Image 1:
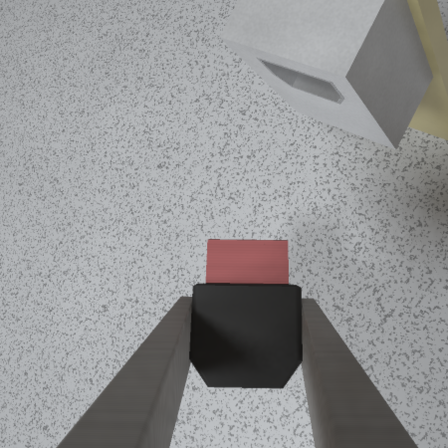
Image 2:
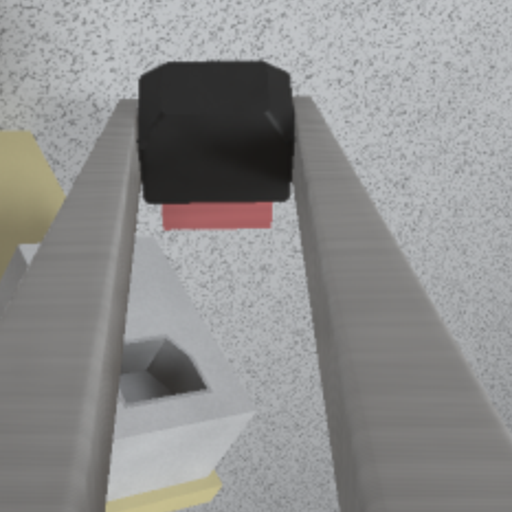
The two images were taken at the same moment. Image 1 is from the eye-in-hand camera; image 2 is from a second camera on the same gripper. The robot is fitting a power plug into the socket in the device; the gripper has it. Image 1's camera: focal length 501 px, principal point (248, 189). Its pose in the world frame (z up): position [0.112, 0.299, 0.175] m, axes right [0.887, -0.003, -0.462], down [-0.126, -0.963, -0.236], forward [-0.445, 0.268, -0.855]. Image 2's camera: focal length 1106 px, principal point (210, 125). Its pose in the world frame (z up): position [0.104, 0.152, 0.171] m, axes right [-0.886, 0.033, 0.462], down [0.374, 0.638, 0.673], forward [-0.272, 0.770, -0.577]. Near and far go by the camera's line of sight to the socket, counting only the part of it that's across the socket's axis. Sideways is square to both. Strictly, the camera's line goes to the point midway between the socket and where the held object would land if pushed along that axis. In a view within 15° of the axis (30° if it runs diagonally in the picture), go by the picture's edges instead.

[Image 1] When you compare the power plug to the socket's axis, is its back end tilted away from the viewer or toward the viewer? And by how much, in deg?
Toward, 20°
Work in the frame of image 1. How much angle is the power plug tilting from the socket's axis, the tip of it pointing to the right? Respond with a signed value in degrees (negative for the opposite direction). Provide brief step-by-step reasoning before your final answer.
Tip at (248, 245)
30 mm back along its center line: (246, 368)
If it were straight, that would be at (195, 348)
The difference has a component of 51.4 px to the right
At about 4.04 px/mm, that's 51.4 / 4.04 = 12.7 mm
Its back end leans asin(12.7 / 30) = 25° that way, so its tip points to the left
Answer: -25
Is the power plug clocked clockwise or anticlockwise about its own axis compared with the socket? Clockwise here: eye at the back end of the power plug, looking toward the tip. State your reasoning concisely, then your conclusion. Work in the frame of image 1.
Across its tip, its midline runs from (209, 244) to (286, 245)
Matched to the socket, that would run from (214, 248) to (283, 241)
So it's rolled about 26° clockwise
Answer: Clockwise
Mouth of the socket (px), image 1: (304, 82)
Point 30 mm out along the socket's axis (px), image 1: (249, 189)
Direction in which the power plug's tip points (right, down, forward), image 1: [0.02, -0.95, 0.32]
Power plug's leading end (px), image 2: (216, 199)
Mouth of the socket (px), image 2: (153, 368)
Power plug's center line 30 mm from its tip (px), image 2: (215, 101)
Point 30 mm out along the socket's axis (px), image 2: (216, 270)
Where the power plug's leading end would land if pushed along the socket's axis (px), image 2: (127, 345)
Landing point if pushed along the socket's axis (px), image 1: (323, 96)
